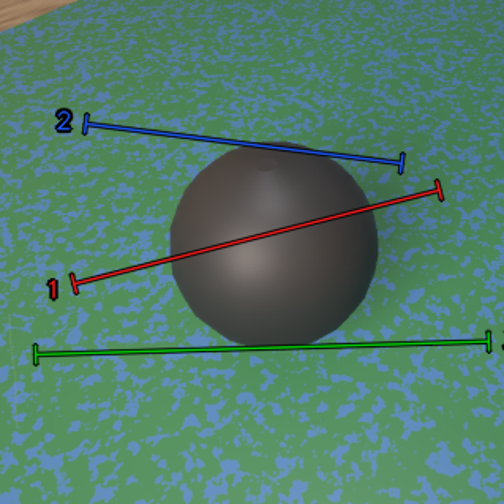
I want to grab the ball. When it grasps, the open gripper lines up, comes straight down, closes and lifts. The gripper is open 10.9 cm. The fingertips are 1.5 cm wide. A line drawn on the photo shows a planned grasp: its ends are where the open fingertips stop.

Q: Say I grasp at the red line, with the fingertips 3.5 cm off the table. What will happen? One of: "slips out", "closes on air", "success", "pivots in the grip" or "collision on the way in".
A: success
